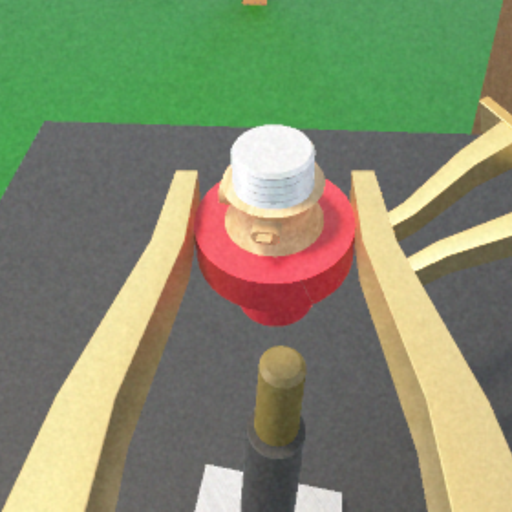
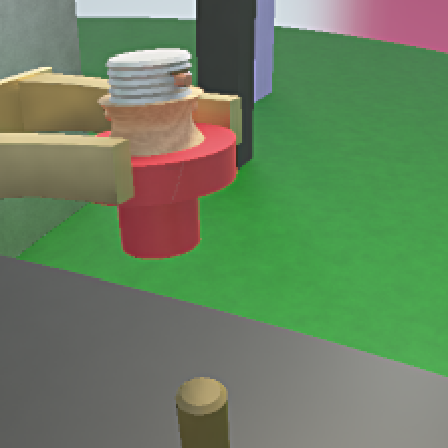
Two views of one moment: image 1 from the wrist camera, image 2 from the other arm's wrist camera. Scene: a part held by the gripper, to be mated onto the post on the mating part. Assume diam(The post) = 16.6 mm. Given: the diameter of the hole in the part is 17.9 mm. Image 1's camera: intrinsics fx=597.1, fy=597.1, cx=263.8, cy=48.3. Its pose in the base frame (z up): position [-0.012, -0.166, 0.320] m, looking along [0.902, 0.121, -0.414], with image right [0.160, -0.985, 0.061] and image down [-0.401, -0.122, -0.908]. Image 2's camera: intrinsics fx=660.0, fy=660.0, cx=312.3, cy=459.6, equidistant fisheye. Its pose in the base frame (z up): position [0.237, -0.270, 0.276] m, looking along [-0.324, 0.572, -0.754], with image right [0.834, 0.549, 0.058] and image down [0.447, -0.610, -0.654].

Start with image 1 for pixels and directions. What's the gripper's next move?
Tilt the part's upper end 4° right and 4° farther from the camera, pivoting on its leading end. Move the part 4.4 mm right and 14.4 mm farther from the camera. Then slide it straight on.
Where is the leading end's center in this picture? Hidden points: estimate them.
(276, 294)
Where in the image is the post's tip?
(283, 362)
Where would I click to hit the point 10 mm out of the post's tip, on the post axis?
(285, 342)
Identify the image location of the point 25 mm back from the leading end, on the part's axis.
(274, 231)
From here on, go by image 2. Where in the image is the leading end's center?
(161, 243)
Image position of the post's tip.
(200, 391)
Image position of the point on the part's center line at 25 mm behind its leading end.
(154, 159)
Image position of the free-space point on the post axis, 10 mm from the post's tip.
(198, 367)
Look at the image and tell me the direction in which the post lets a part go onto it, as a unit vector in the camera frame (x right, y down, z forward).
[-0.06, 0.65, 0.75]
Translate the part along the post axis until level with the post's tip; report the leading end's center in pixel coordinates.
(173, 367)
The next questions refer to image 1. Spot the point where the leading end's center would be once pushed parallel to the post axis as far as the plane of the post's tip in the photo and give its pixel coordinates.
(266, 399)
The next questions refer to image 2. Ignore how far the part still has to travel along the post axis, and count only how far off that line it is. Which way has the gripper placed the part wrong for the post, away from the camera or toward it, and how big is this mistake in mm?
Away from the camera, 12.9 mm.
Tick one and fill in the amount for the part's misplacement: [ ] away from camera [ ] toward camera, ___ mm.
Away from camera, 12.9 mm
